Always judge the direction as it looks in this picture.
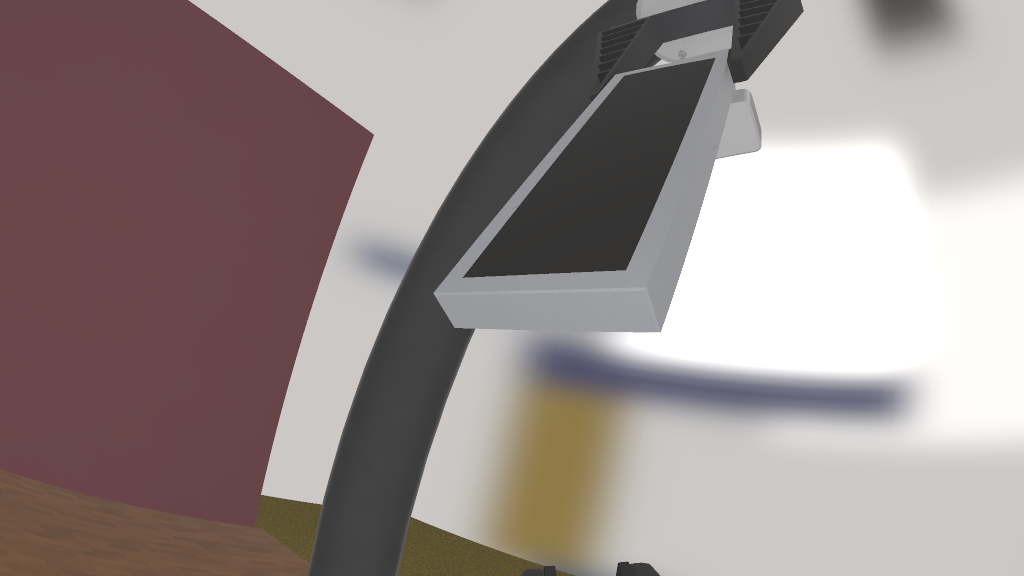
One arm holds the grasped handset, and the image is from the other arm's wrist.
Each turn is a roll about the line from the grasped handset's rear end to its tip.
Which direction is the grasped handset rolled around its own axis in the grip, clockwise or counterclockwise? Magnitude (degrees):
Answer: clockwise, 2°
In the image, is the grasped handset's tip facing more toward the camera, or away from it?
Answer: toward
